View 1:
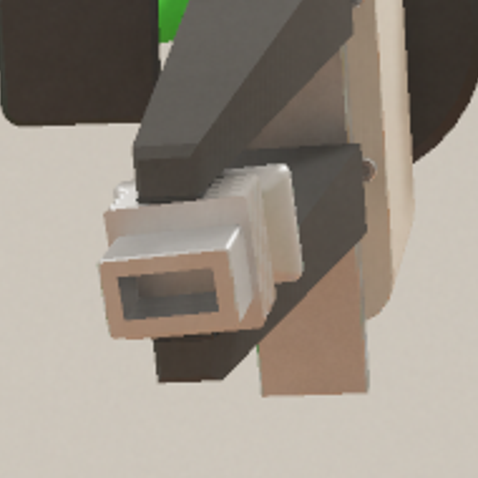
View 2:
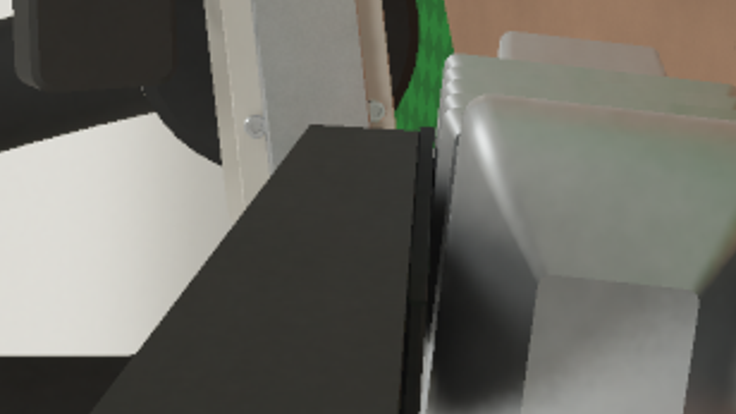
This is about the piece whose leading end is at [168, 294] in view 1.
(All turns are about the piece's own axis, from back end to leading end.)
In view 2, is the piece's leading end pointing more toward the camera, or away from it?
away
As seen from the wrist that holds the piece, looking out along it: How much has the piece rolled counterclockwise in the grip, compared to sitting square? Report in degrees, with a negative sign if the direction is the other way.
-3
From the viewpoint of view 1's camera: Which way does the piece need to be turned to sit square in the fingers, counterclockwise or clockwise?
clockwise
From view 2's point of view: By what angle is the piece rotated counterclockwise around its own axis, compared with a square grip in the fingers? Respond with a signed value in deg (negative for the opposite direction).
-3
